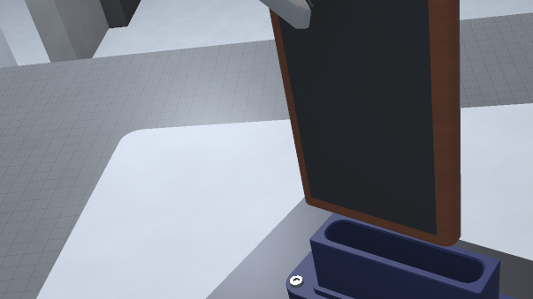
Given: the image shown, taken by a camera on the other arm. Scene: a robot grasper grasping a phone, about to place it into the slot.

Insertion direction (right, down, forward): [0.08, 0.76, 0.65]
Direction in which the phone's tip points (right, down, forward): [0.08, 0.76, 0.65]
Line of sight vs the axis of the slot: 48°
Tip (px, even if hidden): (380, 218)
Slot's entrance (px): (401, 249)
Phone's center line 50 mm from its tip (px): (366, 88)
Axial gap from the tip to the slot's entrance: 12.5 mm
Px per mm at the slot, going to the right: 2.9
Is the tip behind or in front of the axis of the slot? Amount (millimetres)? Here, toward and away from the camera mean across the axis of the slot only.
Behind, 3.0 mm
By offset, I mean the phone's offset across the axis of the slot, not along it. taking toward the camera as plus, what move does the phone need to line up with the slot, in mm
+3.0 mm
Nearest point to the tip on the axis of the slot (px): (399, 221)
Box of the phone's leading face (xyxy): [309, 193, 457, 245]
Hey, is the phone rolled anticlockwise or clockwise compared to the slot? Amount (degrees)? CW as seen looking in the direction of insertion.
Clockwise, 1°
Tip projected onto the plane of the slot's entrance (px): (382, 245)
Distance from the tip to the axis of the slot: 7.1 mm
